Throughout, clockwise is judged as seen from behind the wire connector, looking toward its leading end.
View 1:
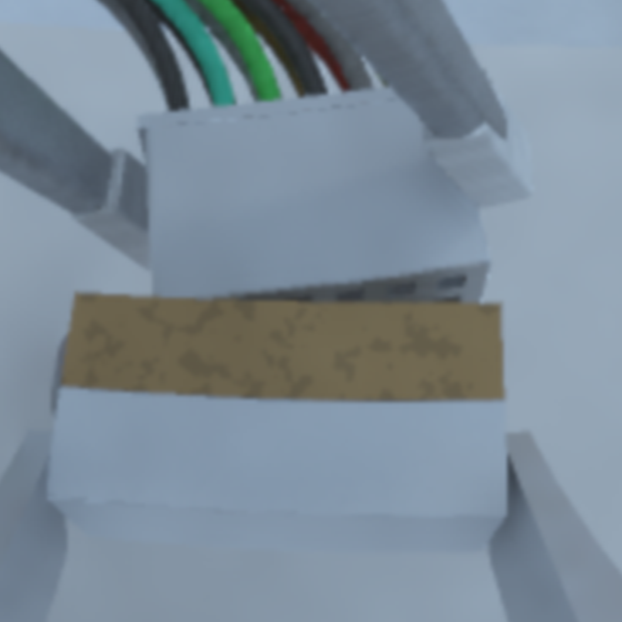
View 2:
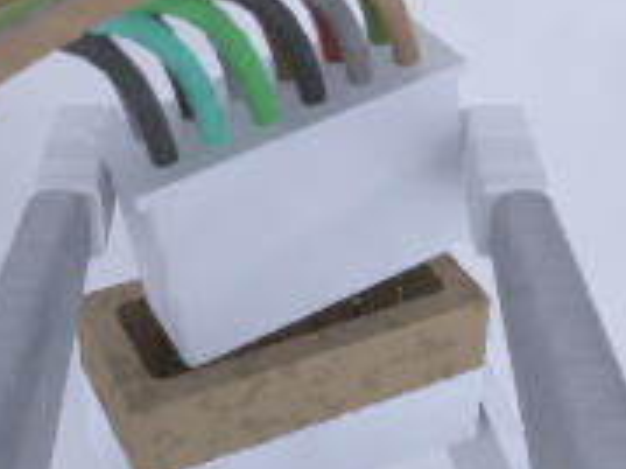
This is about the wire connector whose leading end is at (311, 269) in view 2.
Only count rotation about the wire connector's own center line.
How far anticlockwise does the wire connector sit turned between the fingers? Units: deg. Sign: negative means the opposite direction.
26.3
